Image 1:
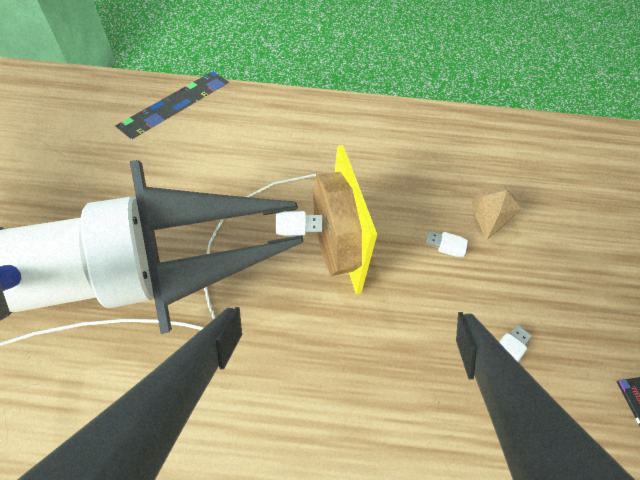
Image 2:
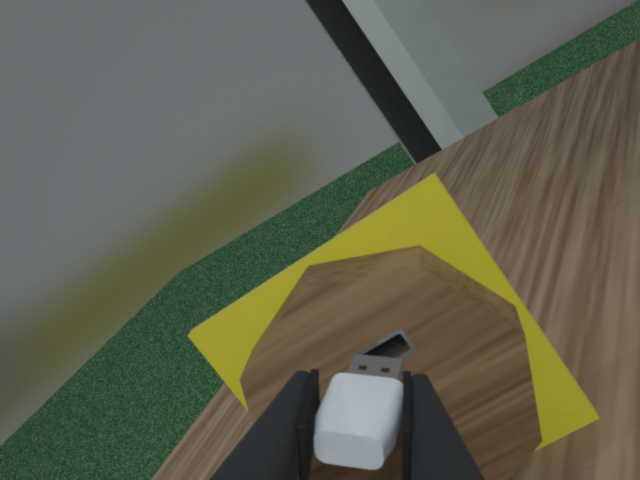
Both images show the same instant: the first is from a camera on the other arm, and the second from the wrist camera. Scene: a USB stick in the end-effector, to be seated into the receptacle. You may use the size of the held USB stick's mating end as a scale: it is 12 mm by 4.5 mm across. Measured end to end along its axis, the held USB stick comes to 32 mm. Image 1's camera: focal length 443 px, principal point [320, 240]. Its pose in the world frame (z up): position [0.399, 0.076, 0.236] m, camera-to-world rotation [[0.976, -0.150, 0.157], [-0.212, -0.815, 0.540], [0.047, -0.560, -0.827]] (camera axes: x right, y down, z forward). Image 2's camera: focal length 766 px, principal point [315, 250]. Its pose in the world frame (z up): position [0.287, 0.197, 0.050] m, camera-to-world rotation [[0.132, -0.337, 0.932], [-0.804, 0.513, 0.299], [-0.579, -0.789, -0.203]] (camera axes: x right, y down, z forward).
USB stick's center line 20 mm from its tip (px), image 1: [293, 223]
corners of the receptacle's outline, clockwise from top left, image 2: [356, 358], [399, 332], [411, 349], [368, 374]
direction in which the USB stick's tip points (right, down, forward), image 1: [1.00, -0.01, 0.07]
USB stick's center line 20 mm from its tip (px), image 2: [361, 413]
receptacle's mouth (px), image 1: [327, 223]
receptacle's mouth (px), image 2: [384, 353]
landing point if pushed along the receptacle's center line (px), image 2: [379, 356]
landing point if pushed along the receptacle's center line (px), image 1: [327, 222]
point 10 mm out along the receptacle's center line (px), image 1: [314, 226]

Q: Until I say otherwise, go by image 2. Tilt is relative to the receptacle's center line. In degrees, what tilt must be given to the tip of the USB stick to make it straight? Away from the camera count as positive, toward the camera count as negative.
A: +7°

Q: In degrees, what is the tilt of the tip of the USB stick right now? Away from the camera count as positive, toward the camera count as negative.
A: -7°
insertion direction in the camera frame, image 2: [0.11, -0.32, 0.94]

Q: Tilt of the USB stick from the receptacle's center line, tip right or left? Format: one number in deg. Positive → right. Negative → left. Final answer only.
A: 9

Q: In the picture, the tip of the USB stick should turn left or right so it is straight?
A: left
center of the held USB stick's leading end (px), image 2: [378, 363]

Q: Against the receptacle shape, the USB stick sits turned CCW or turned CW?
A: CW

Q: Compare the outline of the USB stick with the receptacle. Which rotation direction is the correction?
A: Counterclockwise
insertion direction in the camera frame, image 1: [0.97, -0.17, 0.17]
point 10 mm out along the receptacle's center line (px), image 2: [382, 372]
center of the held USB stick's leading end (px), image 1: [322, 223]

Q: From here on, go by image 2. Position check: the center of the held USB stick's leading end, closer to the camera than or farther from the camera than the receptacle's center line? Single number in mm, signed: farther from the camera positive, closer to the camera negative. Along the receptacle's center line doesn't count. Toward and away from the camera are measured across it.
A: 0.8

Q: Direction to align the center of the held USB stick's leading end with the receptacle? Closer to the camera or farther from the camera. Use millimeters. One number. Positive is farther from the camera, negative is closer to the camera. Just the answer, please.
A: -0.8

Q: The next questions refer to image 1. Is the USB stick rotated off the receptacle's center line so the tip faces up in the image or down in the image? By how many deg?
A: 9 degrees down

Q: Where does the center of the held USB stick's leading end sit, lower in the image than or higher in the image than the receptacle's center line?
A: higher
